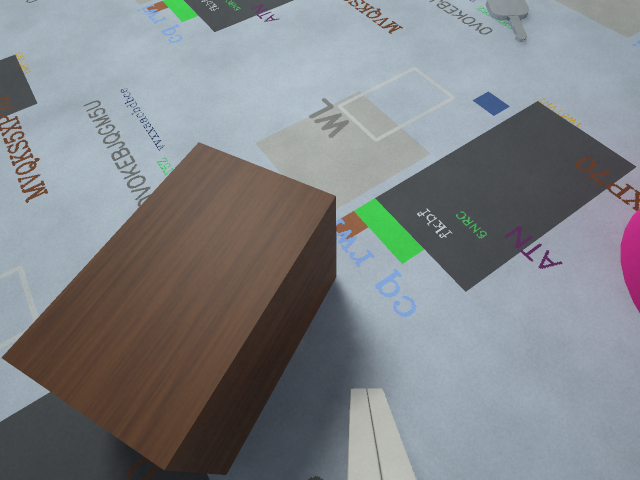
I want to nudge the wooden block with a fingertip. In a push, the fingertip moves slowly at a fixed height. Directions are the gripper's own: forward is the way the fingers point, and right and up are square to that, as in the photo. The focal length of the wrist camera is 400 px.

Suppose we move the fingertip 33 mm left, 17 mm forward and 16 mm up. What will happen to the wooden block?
It slides, and turns counterclockwise by about 10° (seen from above).

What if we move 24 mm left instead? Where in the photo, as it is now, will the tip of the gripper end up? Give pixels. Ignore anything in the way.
(294, 397)
